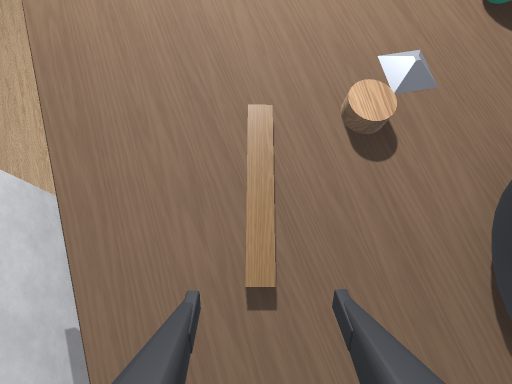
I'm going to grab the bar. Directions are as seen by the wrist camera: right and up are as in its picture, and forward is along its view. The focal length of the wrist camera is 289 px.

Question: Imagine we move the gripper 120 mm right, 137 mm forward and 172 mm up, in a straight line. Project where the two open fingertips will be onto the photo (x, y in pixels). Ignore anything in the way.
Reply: (355, 63) and (420, 64)

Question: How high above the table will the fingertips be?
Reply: 32 mm

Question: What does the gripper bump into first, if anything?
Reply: Nothing
